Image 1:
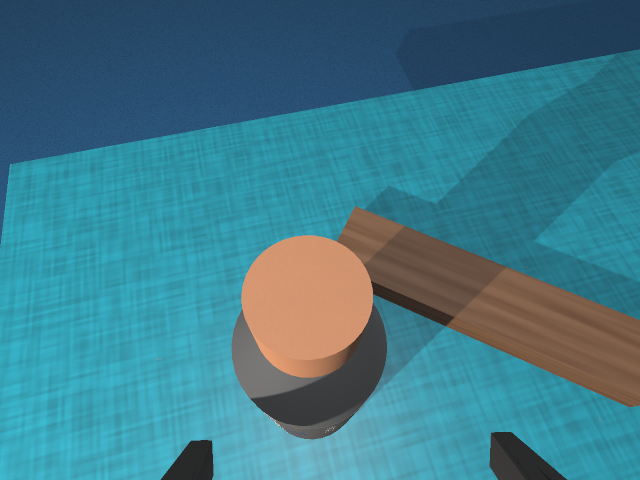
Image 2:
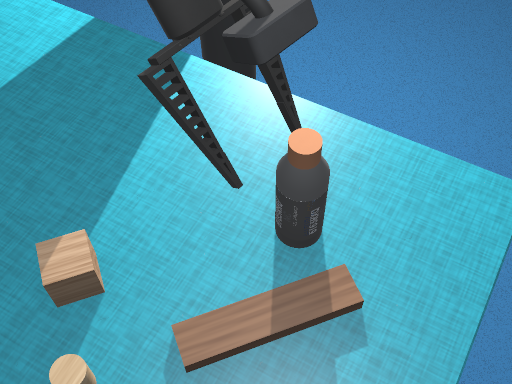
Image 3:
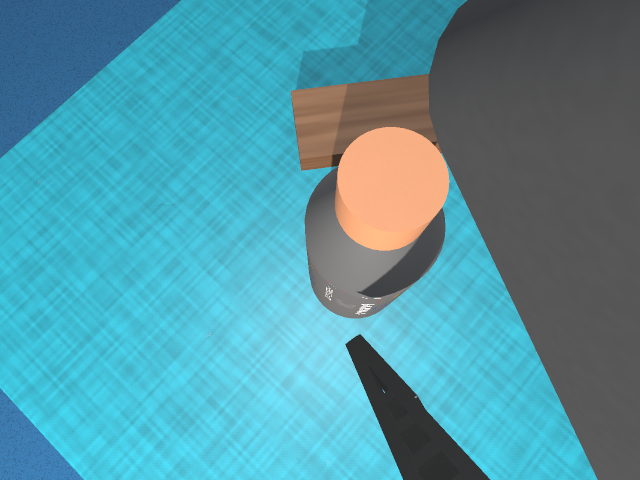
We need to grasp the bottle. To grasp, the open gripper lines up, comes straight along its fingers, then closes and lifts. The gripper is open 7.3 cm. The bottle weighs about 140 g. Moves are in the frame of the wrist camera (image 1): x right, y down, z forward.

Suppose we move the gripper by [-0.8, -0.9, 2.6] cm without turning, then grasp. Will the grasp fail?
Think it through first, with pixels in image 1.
Open fingertips: [208, 387] and [430, 381]
Their height above the table: 7.6 cm
Way in: clear.
The fingers overlap it by 2.5 cm from their tips.
Width at the pads: 4.3 cm
Once gripped, the pads press on it about 15° from head-on.
Weight: about 140 g
Center of mass: [310, 364]
The pads can hold that.
Answer: No.

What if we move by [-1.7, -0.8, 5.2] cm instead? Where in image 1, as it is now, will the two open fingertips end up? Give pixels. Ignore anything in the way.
[205, 366] and [392, 362]
